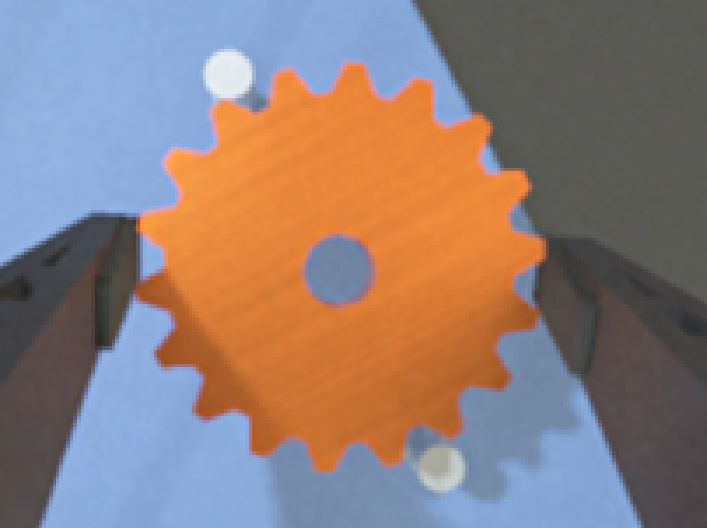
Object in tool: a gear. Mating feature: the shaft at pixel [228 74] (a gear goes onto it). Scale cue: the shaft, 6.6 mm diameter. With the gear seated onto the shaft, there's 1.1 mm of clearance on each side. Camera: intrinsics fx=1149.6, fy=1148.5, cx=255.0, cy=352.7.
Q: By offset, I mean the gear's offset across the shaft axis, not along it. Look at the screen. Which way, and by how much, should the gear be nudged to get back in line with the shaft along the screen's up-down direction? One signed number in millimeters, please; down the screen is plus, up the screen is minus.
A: -27 mm
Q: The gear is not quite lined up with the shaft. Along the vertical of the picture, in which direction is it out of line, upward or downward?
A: Downward
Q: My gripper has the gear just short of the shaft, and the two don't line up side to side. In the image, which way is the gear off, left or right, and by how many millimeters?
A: Right, 15 mm
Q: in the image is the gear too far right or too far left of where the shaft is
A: too far right
